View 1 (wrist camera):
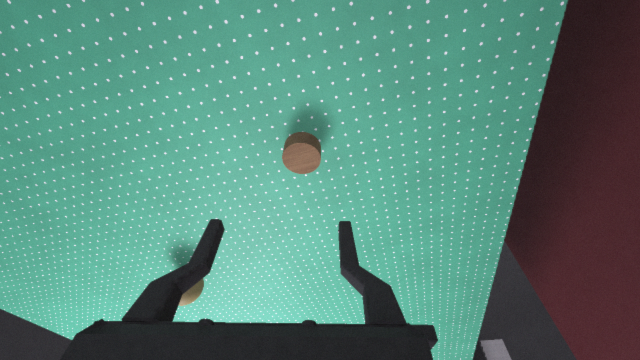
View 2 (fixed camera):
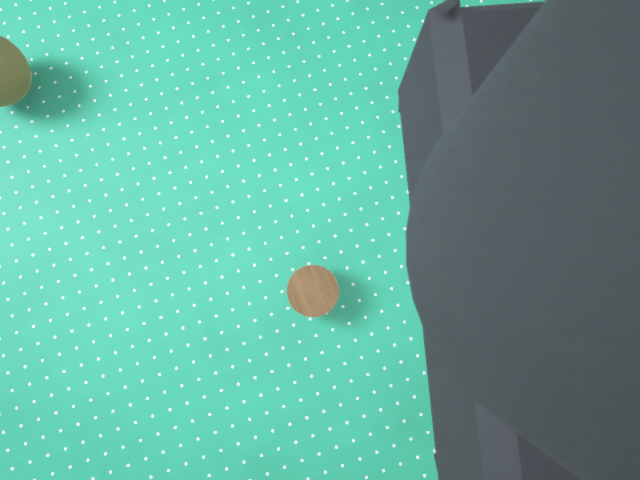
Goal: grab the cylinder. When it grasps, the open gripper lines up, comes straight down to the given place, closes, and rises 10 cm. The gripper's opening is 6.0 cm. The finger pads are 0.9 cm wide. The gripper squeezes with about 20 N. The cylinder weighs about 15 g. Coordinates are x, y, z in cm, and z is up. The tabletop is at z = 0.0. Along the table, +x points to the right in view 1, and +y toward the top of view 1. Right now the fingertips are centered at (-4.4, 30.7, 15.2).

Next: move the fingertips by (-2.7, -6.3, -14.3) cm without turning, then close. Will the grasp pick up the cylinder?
No

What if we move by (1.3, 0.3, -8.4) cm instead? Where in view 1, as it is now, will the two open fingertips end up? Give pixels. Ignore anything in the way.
(270, 134) and (351, 135)

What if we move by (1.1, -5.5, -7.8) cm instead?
(275, 196) and (344, 197)

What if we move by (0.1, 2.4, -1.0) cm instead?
(220, 177) and (342, 179)

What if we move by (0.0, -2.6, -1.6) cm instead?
(239, 232) and (335, 233)

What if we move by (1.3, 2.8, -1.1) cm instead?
(242, 169) and (366, 171)

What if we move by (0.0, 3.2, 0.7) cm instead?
(201, 188) and (342, 190)

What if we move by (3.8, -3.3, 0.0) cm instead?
(299, 261) and (400, 262)

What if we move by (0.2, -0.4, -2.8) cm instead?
(240, 193) and (338, 194)
